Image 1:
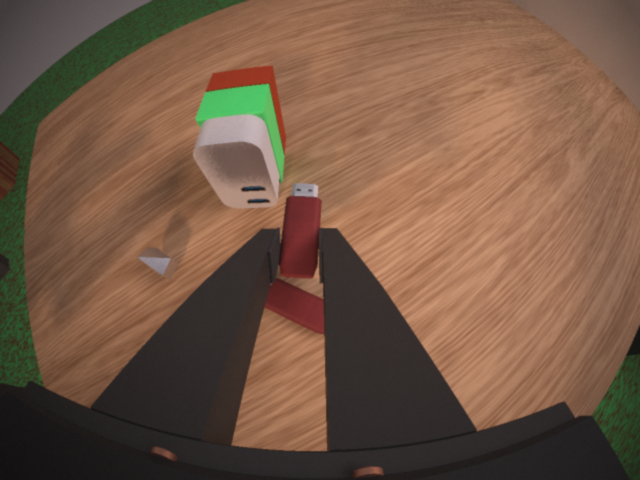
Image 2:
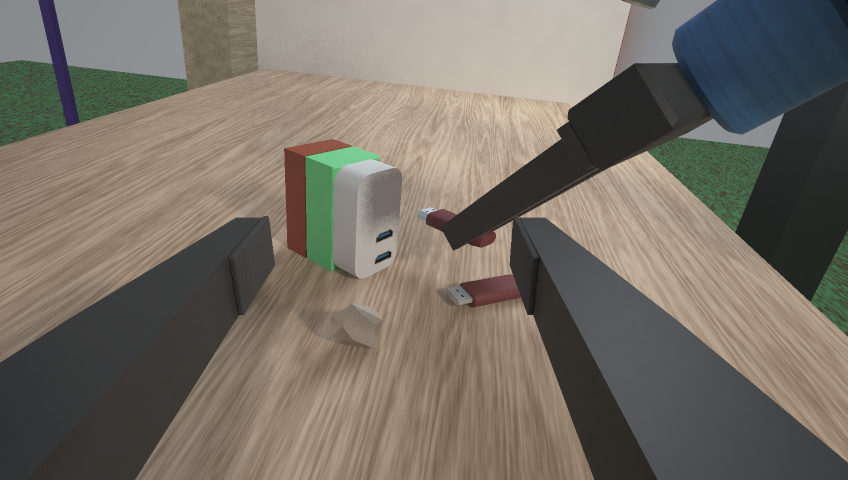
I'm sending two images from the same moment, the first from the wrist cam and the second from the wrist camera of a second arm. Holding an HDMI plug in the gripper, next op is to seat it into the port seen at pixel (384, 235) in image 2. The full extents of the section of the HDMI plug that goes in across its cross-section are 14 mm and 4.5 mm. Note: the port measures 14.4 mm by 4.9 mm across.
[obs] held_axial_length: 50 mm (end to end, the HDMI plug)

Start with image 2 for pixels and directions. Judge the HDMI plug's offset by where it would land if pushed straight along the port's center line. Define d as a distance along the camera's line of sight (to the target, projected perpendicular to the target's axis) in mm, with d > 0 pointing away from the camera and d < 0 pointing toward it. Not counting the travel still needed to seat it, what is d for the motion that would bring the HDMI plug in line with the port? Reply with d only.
-23.3
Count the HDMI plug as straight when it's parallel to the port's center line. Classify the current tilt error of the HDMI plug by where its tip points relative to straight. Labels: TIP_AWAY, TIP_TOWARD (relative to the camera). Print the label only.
TIP_AWAY
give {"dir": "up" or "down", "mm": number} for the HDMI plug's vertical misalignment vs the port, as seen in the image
{"dir": "up", "mm": 23.3}
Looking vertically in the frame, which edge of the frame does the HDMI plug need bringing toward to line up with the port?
The bottom edge
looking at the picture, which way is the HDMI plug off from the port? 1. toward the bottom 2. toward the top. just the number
2
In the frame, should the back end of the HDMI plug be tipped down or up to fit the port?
up
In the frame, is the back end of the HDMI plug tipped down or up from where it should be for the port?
down
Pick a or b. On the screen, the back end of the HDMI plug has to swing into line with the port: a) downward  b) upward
b
